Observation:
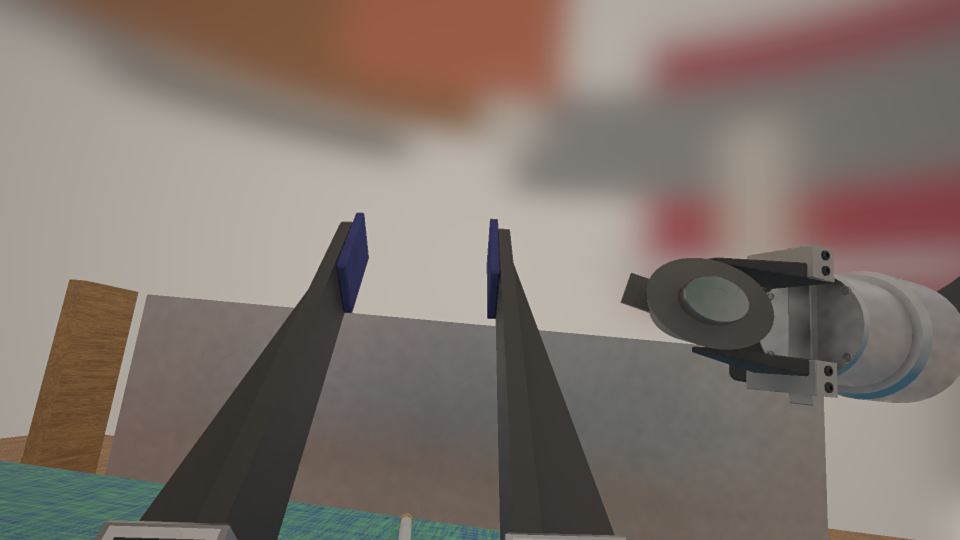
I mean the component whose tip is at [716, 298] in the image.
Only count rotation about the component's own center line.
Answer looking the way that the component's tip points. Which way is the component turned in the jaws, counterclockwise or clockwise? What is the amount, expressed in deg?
counterclockwise, 16 deg

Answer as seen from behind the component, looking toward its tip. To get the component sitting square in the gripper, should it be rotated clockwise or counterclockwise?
clockwise

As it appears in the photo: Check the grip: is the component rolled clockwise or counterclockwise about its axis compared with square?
clockwise
